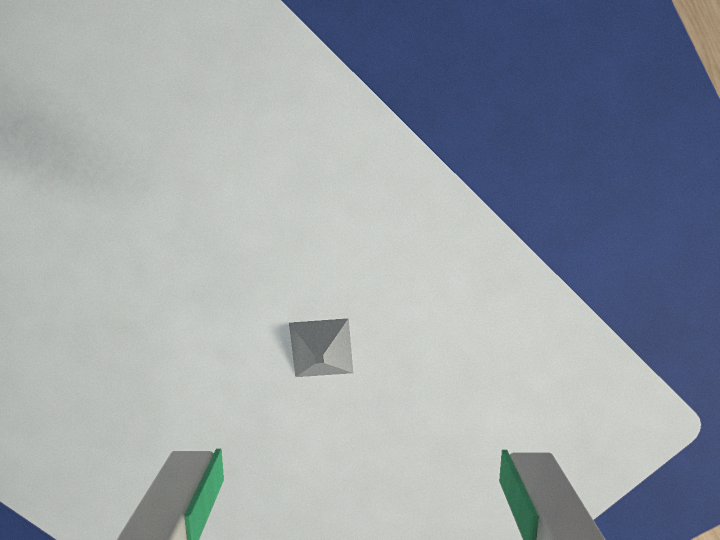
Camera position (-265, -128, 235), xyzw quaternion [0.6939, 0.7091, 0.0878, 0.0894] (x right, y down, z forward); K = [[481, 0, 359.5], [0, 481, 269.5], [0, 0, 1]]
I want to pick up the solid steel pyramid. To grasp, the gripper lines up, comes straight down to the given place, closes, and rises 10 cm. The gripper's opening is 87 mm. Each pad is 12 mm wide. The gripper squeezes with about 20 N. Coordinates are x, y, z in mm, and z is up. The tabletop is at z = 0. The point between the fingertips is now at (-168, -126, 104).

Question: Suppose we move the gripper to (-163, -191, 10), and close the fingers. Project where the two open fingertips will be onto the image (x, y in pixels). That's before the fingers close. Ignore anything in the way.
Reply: (148, 350) and (319, 351)

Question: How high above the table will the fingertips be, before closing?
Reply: 10 mm

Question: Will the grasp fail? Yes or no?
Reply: Yes
